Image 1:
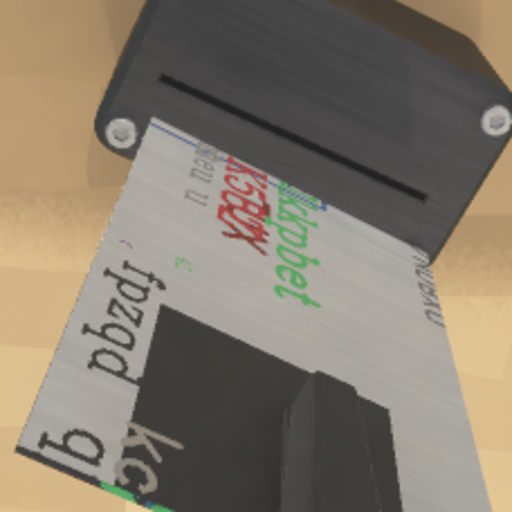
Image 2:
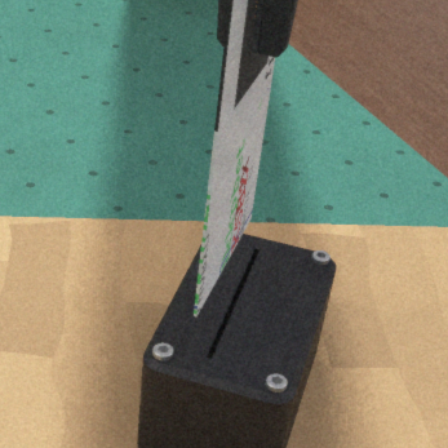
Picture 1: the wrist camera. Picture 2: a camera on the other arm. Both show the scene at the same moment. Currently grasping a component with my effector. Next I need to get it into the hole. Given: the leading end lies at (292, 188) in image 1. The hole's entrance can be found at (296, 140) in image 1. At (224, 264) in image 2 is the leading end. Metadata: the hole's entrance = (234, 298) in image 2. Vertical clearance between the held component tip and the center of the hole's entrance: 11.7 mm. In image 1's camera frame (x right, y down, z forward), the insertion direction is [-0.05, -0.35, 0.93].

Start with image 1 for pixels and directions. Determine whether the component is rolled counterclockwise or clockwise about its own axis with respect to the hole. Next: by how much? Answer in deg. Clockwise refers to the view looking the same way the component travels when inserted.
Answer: Clockwise, 1°
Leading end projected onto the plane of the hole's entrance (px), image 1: (289, 162)

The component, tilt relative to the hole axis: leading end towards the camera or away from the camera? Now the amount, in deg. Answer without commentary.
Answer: Away, 1°

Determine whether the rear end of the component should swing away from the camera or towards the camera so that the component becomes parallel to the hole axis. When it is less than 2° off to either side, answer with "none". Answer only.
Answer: none
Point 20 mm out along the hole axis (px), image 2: (243, 243)
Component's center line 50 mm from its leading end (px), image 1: (288, 348)
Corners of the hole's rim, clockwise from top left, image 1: (167, 77), (422, 194), (419, 200), (163, 83)
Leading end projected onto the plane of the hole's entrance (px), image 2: (219, 296)
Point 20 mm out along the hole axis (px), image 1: (302, 185)
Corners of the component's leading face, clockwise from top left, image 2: (246, 221), (249, 221), (198, 314), (194, 313)

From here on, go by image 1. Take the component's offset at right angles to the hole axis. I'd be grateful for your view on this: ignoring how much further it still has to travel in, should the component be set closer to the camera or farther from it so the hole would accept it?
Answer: closer
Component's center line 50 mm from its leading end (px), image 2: (246, 101)
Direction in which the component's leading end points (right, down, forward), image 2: [-0.07, 0.77, 0.63]
